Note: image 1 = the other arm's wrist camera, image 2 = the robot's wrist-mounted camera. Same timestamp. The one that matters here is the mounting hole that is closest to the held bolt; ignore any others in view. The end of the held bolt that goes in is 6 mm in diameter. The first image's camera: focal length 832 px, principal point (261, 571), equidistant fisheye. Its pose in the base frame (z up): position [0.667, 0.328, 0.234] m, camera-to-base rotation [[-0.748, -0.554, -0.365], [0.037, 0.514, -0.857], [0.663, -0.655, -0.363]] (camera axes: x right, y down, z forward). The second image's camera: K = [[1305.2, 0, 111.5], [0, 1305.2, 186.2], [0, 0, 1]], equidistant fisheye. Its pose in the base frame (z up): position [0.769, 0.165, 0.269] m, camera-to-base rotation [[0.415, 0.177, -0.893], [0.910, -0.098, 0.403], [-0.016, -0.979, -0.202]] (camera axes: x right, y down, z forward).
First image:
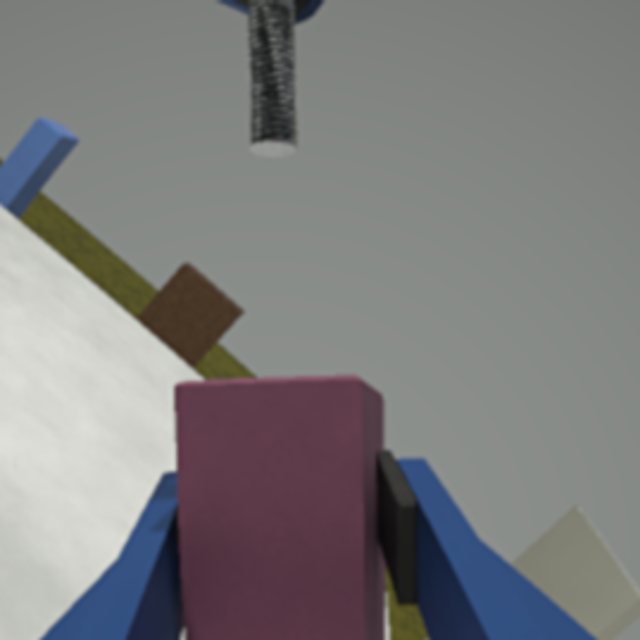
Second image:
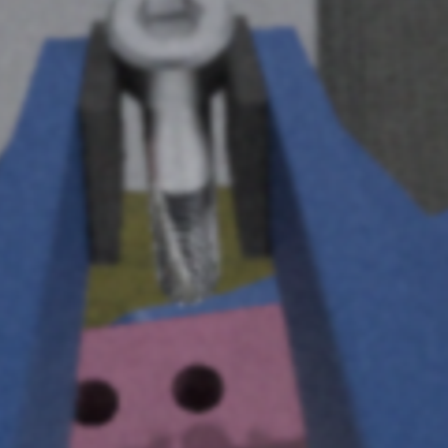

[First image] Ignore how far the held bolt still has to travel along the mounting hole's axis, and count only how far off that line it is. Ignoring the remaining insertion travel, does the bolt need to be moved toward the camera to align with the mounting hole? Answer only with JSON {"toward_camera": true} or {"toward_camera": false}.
{"toward_camera": true}

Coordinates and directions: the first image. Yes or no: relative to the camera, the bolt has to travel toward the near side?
Yes

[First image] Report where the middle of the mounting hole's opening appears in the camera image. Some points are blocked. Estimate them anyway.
(288, 385)

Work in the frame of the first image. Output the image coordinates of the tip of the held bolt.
(274, 150)

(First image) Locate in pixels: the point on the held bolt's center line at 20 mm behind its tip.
(271, 11)

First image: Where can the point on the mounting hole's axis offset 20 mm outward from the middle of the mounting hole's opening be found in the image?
(282, 221)

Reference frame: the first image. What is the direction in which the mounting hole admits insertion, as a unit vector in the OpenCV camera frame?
[0.03, 0.98, 0.18]

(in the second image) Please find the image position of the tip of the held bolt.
(188, 278)

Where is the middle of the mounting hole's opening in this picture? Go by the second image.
(197, 388)

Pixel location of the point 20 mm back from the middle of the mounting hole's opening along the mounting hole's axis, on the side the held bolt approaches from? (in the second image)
(196, 313)

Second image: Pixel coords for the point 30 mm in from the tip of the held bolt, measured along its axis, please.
(175, 95)

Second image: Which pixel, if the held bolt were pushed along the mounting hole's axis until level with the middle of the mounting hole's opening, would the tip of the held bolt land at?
(191, 396)

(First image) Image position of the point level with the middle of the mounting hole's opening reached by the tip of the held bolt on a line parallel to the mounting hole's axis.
(282, 385)

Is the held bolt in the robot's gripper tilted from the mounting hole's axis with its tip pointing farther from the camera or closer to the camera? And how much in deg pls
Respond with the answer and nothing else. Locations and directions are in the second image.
Closer, 1°

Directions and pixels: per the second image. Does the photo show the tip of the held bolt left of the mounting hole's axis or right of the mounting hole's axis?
Left

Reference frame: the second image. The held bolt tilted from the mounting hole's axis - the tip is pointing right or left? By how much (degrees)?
Right, 1°

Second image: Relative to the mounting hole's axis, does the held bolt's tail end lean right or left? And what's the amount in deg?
Left, 1°
